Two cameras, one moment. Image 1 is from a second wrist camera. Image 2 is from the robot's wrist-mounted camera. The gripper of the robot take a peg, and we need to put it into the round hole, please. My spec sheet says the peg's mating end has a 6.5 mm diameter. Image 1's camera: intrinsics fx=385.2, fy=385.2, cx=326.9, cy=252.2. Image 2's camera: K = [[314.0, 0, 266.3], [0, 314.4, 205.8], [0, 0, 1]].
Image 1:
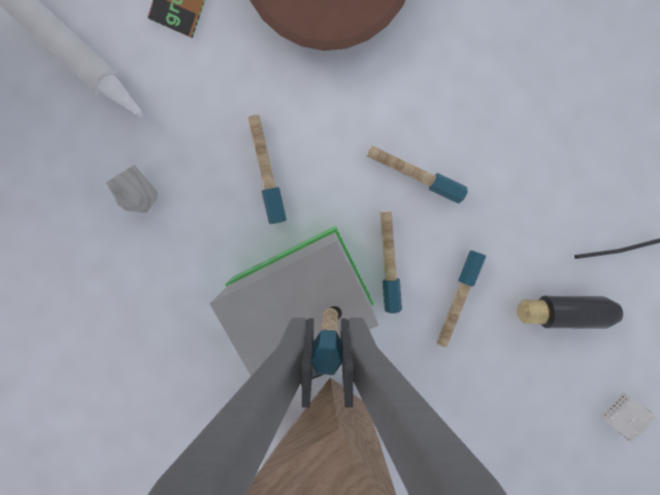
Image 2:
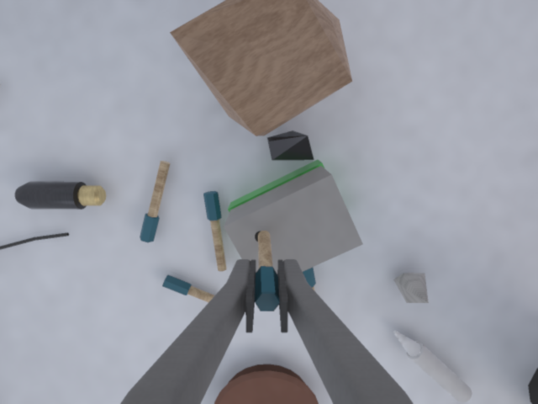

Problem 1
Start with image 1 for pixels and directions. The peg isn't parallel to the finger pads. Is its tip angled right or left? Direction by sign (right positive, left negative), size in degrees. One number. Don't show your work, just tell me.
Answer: 2
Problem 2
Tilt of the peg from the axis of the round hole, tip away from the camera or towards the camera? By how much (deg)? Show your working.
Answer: Tip at (330, 315)
50 mm back along its center line: (327, 352)
If it were straight, that would be at (331, 365)
The difference has a component of 12.6 px towards the camera
At about 2.9 px/mm, that's 12.6 / 2.9 = 4.3 mm
Its back end leans asin(4.3 / 50) = 5° that way, so its tip points away from the camera
=> away, 5 deg
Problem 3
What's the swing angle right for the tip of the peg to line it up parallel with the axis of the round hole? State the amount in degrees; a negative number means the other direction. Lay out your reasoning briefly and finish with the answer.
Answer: Tip at (330, 315)
50 mm back along its center line: (327, 352)
If it were straight, that would be at (331, 365)
The difference has a component of 4.2 px left
At about 3.09 px/mm, that's 4.2 / 3.09 = 1.4 mm
Its back end leans asin(1.4 / 50) = 2° that way, so its tip points right
=> -2
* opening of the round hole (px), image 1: (334, 313)
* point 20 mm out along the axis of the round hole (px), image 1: (335, 329)
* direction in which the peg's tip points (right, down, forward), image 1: [0.03, -0.08, 1.00]
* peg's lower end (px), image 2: (264, 235)
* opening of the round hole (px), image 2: (260, 236)
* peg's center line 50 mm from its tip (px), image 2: (267, 290)
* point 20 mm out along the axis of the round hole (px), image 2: (260, 251)
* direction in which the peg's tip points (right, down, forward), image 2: [-0.03, -0.34, 0.94]
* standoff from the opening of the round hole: 0.4 mm
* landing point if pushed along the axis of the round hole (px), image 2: (264, 235)
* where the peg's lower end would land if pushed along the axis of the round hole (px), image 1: (330, 314)
